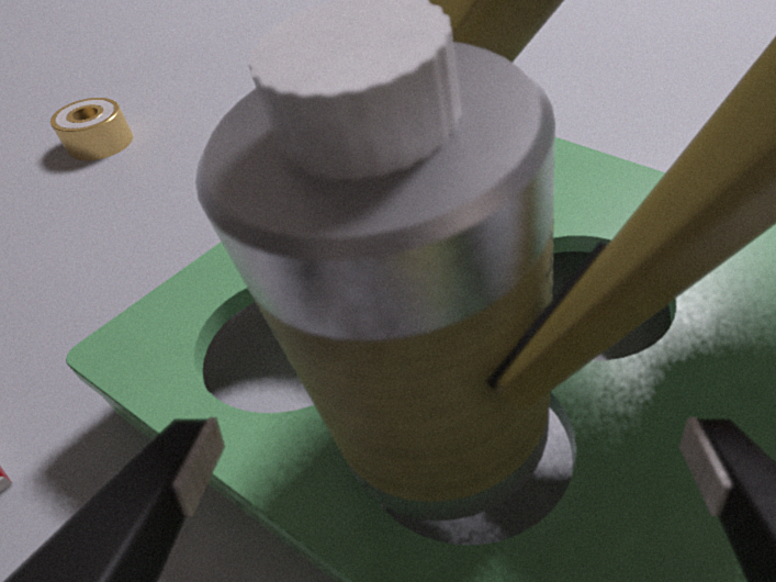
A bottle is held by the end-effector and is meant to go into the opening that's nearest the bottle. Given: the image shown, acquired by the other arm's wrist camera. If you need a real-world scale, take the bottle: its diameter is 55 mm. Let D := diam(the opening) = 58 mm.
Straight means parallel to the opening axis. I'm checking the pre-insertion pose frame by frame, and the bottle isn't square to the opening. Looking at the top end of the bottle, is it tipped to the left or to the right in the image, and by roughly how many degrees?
To the left, about 5°
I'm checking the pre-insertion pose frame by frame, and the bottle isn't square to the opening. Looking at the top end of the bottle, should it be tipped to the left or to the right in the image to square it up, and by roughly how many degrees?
To the right, about 5°
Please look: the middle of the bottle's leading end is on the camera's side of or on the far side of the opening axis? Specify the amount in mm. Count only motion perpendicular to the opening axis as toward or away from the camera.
3 mm to the far side
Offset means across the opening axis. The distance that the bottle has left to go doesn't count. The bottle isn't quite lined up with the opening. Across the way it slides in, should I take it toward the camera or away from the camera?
toward
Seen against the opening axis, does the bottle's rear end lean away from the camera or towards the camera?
towards
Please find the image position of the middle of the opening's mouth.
(467, 441)
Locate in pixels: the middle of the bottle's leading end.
(446, 426)
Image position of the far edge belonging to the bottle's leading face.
(443, 352)
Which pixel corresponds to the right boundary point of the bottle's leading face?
(540, 417)
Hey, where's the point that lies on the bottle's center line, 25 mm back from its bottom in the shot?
(432, 372)
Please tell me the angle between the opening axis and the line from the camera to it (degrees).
31
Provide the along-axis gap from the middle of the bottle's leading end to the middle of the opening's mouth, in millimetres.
2
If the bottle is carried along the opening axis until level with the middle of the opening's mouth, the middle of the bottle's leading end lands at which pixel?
(446, 431)
